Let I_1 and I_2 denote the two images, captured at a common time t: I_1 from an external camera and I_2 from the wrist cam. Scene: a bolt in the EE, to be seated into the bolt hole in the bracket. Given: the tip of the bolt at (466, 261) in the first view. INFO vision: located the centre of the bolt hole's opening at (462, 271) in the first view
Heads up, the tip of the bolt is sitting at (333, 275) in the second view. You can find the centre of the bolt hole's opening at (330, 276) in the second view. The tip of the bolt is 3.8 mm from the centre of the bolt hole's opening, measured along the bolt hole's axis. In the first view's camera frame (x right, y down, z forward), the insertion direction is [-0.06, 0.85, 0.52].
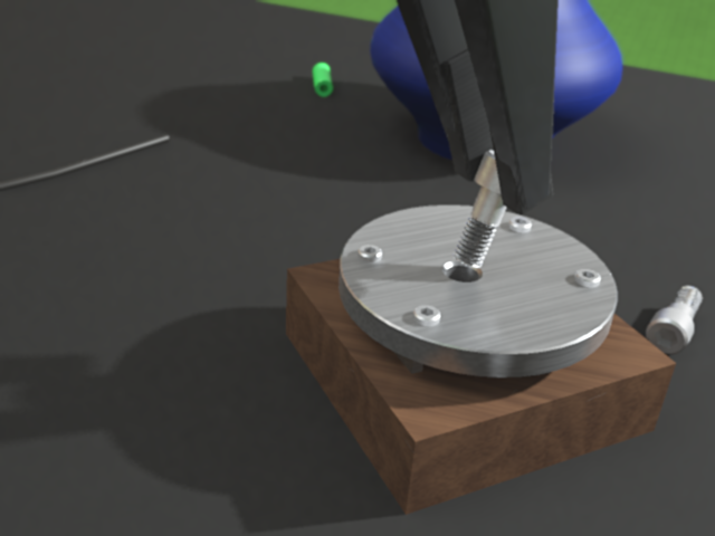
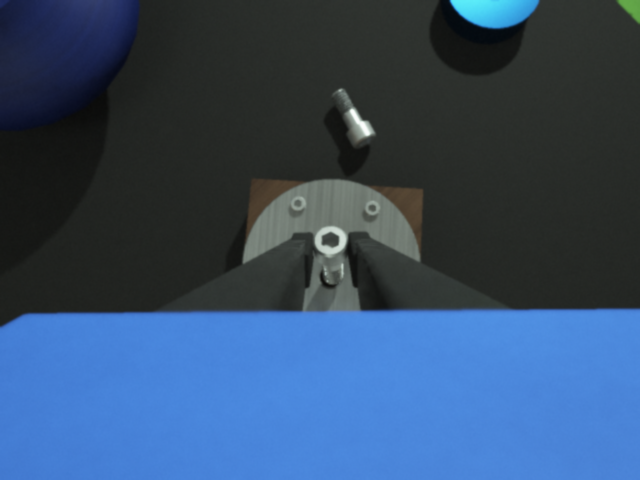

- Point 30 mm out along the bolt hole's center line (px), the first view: (478, 166)
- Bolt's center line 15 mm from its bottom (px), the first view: (489, 208)
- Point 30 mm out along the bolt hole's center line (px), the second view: (330, 268)
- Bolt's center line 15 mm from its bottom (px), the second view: (331, 258)
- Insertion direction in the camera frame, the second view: [0.02, 0.17, 0.99]
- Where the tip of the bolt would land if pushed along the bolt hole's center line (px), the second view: (333, 276)
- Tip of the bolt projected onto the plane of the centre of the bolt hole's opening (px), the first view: (464, 273)

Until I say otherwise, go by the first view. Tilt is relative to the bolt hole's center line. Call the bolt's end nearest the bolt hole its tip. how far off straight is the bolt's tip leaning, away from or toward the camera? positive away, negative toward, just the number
-15°

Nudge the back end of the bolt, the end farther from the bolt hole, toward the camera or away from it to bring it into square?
Toward the camera

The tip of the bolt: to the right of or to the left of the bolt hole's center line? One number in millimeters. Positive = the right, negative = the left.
+0.7

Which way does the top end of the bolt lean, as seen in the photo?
Right

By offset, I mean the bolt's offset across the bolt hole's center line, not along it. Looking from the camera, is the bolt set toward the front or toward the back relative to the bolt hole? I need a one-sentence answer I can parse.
It is set toward the front.
